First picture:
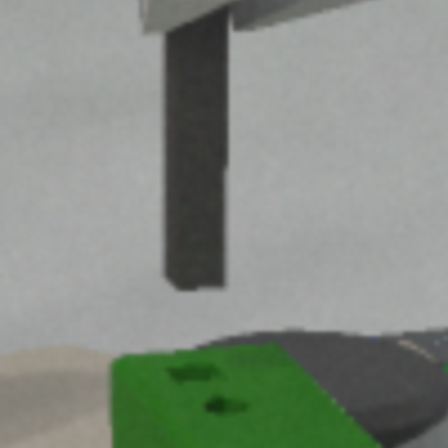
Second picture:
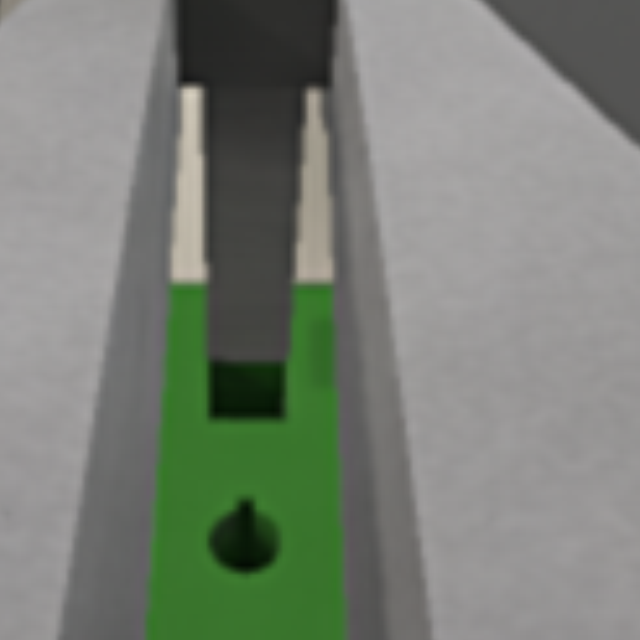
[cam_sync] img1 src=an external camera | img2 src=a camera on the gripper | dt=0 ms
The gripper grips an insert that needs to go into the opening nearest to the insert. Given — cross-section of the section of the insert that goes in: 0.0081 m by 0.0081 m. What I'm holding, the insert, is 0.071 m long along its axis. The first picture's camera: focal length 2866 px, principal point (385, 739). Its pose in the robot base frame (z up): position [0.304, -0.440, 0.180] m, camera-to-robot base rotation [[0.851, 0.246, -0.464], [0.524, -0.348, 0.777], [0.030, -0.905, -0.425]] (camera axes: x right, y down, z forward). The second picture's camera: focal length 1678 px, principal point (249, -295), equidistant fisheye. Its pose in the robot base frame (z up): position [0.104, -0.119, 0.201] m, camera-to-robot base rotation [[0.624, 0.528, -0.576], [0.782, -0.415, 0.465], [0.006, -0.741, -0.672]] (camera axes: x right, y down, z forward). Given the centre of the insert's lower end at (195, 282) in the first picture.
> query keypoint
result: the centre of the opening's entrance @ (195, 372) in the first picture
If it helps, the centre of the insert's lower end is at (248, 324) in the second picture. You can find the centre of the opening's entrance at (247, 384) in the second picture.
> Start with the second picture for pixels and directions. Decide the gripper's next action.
It's lined up and straight, so slide it straight in.

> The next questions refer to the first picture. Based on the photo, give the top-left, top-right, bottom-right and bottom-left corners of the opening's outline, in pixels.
(163, 366), (212, 362), (227, 377), (176, 381)

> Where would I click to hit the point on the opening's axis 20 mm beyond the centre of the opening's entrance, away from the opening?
(195, 252)

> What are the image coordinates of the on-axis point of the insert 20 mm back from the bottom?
(195, 159)

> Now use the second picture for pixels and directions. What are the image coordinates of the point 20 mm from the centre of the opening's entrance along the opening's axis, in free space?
(249, 301)

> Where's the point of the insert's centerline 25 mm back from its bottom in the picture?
(251, 196)

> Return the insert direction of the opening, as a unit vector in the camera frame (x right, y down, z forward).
[-0.01, 0.74, 0.67]

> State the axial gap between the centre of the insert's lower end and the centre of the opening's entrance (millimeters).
15.0

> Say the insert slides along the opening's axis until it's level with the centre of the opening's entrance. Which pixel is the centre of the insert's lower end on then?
(247, 385)

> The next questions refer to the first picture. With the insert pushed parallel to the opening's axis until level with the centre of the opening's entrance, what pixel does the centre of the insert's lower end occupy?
(195, 372)

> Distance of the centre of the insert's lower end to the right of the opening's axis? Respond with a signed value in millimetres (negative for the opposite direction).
0.0
